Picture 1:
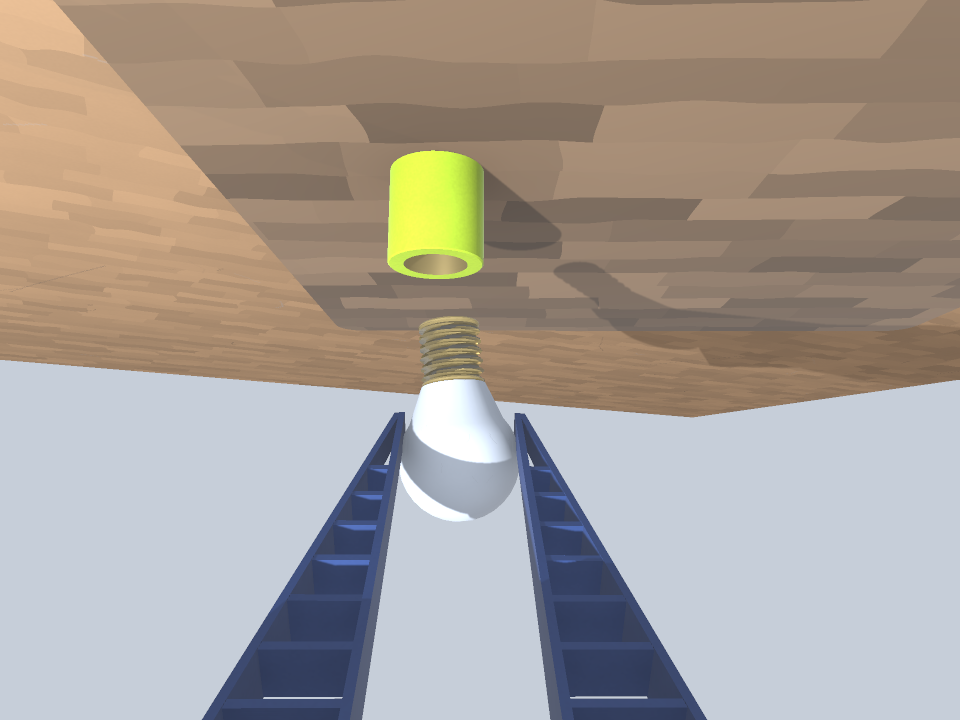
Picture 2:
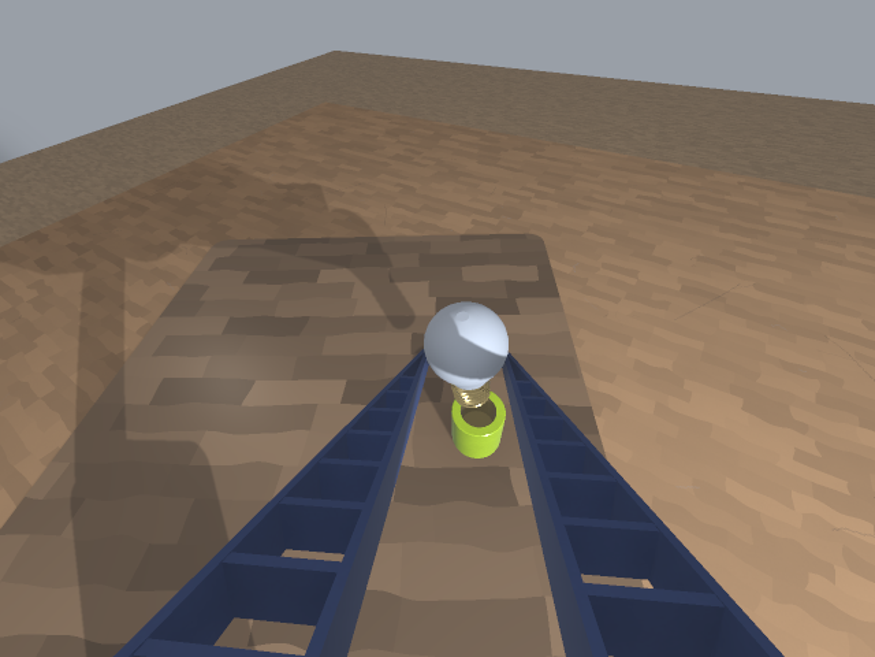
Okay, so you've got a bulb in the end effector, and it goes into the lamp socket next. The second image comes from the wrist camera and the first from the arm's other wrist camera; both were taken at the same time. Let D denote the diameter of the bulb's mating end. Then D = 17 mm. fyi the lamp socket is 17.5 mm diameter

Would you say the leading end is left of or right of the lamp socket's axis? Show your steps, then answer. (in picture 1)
Leading end at [448, 324], lamp socket at [435, 264]
Gap along the axis ≈ 16.6 mm
Pushed straight in, it lands at [449, 265]
Its miss has a component of 14.0 px right
Scale that way ≈ 3.66 px/mm
Offset = 14.0 / 3.66 = 3.8 mm
Final answer: right

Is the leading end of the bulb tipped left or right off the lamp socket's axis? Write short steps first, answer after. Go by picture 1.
Leading end at [448, 324]
50 mm back along its center line: [463, 513]
If it were straight, that would be at [446, 514]
The difference has a component of 17.3 px right
At about 3.93 px/mm, that's 17.3 / 3.93 = 4.4 mm
Its back end leans asin(4.4 / 50) = 5° that way, so its leading end points left
Final answer: left

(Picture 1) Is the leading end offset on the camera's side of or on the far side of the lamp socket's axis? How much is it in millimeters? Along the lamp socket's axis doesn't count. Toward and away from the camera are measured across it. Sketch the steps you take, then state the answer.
Picture 1: leading end at [448, 324], lamp socket at [435, 264]
Picture 2: leading end at [471, 392], lamp socket at [478, 410]
Let g be the gap along the axis, d the offset away from picture 1's camera, and s the offset to the right in picture 1
s ≈ 3.8 mm
In picture 1 it looks 15.8 mm out along the axis: 0.95 g + 0.32 d = 15.8
In picture 2 it looks 7.7 mm out along the axis: 0.47 g + 0.88 d - 0.05 s = 7.7
Solving: g = 16.6 mm, d = 0.1 mm
Final answer: 0.1 mm to the far side

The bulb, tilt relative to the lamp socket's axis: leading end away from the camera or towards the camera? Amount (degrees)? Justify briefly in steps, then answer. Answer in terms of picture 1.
If it were straight, the bulb would be seen about 76° from end-on
It's seen about 74° from end-on
Its back end leans 76 - 74 = 2° towards the camera, so its leading end points away from the camera
Final answer: 2 degrees away

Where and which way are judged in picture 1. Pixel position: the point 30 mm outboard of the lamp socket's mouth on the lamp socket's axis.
[433, 373]

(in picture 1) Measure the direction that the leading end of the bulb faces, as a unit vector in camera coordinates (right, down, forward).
[-0.08, -0.97, 0.22]

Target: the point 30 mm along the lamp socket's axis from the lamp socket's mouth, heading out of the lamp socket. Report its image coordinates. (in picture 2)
[481, 376]

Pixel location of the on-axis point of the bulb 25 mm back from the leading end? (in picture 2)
[467, 360]

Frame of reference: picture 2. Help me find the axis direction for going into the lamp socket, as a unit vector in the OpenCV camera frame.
[0.04, 0.66, 0.75]

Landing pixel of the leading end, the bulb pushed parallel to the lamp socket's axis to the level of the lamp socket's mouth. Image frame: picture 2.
[470, 409]
